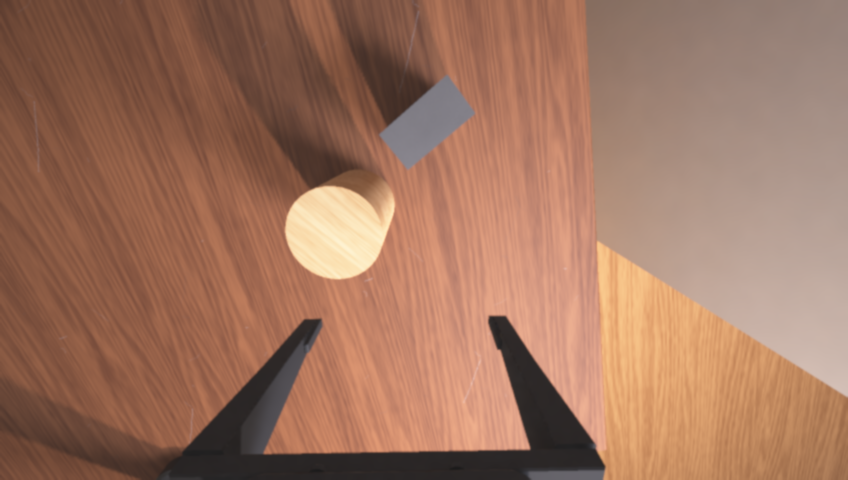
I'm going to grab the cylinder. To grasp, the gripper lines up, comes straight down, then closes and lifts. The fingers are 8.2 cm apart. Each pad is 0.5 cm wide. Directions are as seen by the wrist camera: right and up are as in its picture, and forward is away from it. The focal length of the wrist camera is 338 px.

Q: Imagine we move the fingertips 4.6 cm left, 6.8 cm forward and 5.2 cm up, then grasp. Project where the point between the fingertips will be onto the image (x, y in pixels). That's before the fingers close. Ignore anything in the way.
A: (344, 222)

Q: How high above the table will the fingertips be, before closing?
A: 7.2 cm

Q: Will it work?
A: Yes
